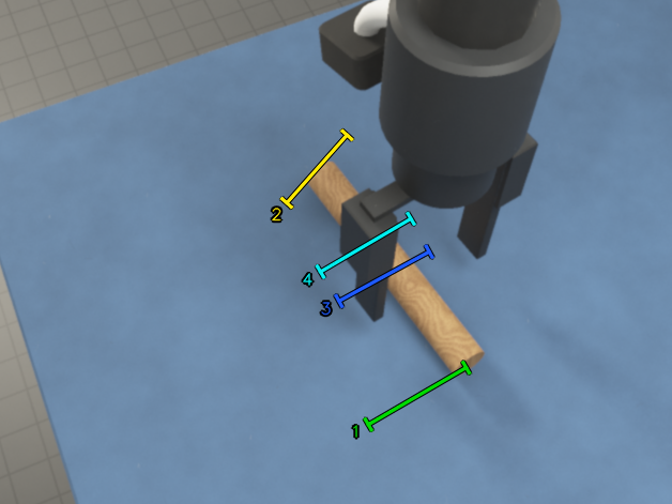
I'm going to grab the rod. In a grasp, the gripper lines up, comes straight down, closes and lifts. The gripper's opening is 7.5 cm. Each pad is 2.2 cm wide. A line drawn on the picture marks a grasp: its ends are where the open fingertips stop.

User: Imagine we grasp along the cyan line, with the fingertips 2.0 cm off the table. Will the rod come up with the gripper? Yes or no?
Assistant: No
